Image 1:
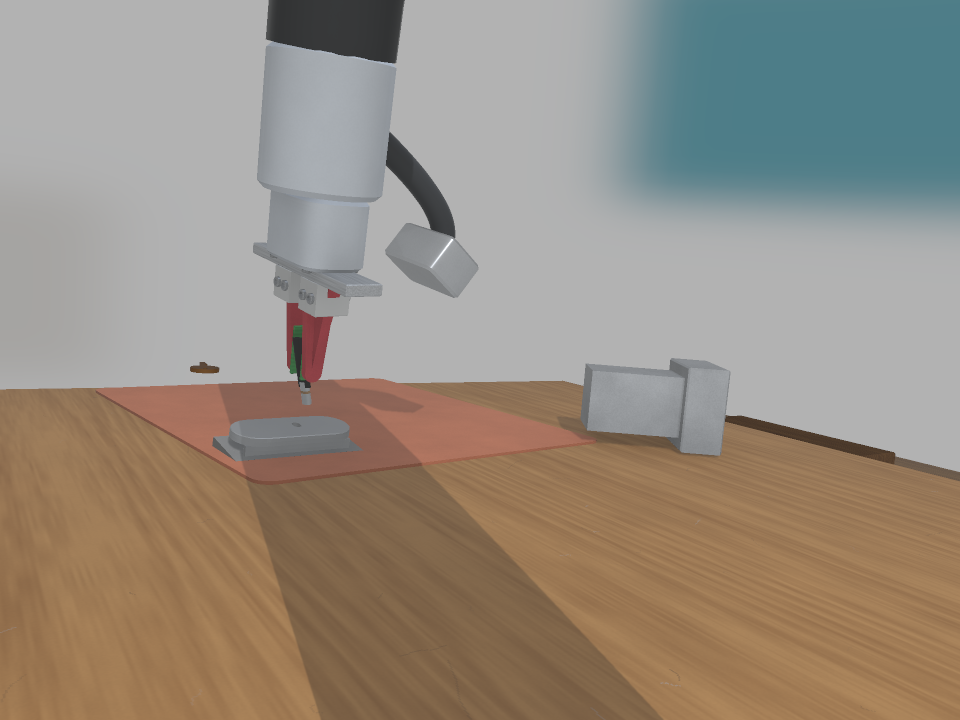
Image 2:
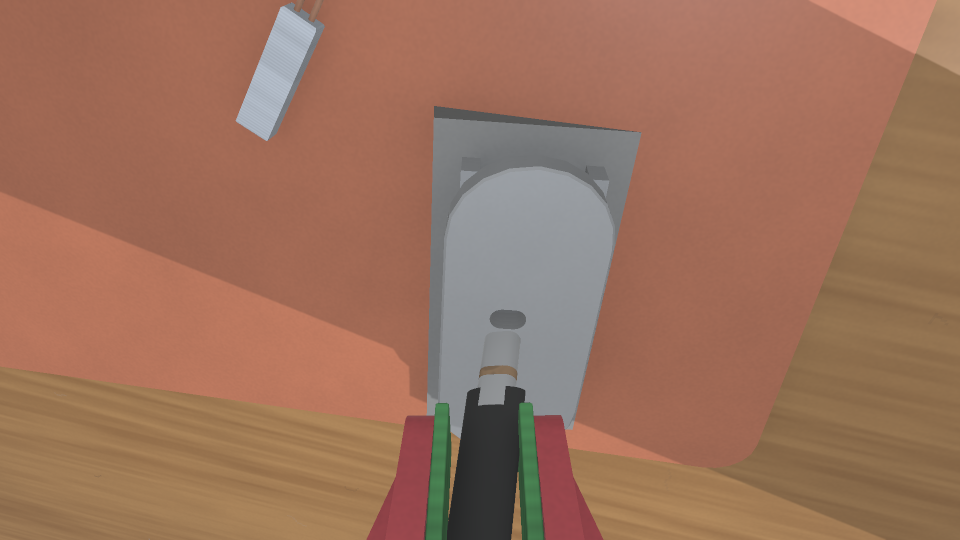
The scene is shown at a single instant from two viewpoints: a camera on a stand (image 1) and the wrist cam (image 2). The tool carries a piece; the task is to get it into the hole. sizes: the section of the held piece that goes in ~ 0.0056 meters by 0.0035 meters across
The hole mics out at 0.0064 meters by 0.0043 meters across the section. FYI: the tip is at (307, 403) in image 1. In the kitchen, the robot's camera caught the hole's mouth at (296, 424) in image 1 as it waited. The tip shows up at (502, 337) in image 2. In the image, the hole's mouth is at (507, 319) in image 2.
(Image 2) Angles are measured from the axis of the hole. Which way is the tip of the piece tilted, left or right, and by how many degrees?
Right, 7 degrees
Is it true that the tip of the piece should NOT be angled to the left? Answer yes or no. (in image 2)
no
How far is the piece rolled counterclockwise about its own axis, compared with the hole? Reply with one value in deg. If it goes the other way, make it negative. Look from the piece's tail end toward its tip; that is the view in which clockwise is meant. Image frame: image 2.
20
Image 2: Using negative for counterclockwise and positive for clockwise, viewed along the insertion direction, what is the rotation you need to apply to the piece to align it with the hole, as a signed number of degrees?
+20°
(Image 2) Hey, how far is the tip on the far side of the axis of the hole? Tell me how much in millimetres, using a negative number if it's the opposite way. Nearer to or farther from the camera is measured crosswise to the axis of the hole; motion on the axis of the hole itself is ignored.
-5
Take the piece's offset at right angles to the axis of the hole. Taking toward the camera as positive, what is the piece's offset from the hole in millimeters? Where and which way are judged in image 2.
5 mm
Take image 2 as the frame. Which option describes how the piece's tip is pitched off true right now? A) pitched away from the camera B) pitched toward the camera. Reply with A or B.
B
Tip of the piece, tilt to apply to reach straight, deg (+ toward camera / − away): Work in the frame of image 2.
-12°
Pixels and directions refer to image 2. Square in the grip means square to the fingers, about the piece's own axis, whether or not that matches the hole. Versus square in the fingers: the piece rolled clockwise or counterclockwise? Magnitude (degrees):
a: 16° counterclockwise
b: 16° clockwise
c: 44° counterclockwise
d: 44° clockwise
a
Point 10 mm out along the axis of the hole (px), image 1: (298, 407)
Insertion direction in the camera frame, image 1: [-0.17, 0.96, 0.24]
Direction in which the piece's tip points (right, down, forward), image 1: [0.06, 0.95, 0.29]
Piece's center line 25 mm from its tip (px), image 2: (483, 496)
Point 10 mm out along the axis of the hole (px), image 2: (509, 359)
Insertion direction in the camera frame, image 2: [0.02, -0.57, 0.82]
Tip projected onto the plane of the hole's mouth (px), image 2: (501, 294)
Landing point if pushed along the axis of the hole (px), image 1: (304, 423)
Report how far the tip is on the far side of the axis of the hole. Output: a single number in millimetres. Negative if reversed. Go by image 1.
4
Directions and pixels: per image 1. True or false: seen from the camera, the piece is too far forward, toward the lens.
False
